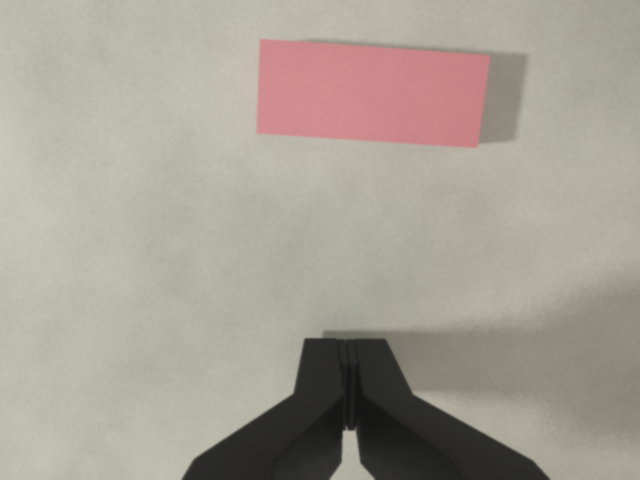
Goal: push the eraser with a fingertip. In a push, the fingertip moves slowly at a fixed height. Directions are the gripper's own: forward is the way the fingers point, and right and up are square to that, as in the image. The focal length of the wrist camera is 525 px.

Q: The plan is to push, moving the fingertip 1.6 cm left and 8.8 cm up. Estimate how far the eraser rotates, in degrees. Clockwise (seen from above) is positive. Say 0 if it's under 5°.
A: 54

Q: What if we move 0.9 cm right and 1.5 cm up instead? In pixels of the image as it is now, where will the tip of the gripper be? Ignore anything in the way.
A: [380, 317]

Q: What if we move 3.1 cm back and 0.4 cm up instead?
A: [354, 423]

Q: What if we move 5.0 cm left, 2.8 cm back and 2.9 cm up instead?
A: [109, 304]

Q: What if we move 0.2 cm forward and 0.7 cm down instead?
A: [343, 390]
